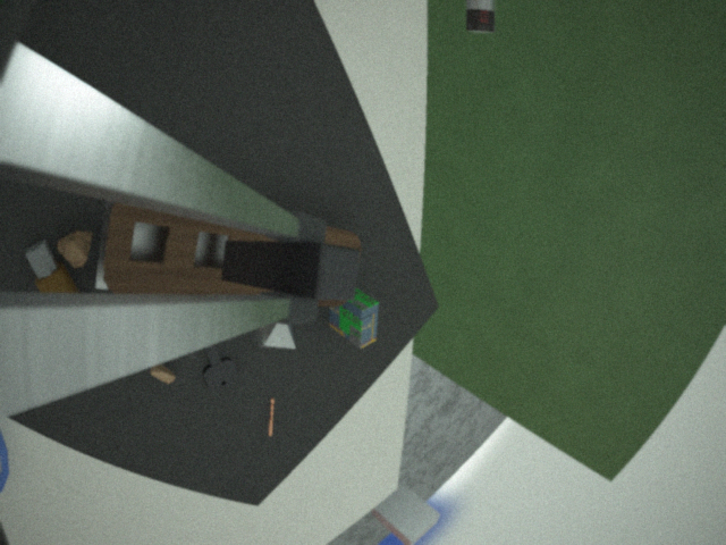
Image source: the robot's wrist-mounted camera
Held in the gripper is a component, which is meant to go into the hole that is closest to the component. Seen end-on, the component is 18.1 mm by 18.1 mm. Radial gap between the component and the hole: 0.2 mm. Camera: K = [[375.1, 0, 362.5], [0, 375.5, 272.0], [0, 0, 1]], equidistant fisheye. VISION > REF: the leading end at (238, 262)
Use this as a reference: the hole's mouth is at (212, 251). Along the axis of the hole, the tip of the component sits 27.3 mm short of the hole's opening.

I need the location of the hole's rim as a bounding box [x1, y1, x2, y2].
[194, 231, 230, 269]
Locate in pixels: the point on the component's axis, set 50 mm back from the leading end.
(304, 269)
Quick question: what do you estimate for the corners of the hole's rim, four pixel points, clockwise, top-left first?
(199, 231), (230, 236), (224, 269), (194, 267)
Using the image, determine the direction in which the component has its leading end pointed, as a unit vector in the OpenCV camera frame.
[-0.74, -0.07, 0.67]
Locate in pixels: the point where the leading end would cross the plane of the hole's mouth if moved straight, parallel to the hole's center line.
(215, 252)
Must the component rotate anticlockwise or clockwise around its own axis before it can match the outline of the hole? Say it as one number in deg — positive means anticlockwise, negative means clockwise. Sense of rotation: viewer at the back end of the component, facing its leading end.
0
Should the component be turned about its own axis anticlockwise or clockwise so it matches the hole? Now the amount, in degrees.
0°
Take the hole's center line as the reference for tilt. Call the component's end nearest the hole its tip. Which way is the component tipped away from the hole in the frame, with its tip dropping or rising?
dropping
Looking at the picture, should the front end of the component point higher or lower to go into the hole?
higher
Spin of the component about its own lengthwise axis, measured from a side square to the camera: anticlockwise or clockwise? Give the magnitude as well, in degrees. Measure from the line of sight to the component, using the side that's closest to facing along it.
0°
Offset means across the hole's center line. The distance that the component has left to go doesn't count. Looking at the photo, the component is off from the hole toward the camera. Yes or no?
No
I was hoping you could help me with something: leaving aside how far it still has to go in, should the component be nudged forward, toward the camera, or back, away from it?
forward
